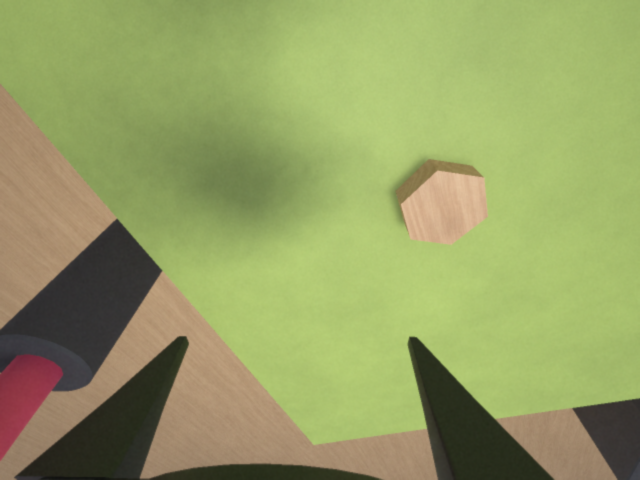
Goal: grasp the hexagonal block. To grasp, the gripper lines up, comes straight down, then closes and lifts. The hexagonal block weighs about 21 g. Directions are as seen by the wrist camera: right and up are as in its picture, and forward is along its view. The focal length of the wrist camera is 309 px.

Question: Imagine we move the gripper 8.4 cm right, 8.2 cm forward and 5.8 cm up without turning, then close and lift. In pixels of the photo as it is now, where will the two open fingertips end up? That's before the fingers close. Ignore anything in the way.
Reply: [379, 204] and [507, 203]

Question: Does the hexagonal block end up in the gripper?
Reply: Yes.

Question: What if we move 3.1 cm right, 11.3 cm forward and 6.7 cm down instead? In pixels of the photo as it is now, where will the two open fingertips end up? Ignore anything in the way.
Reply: [297, 381] and [405, 382]

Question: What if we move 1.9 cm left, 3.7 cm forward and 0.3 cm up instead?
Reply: [181, 307] and [345, 307]
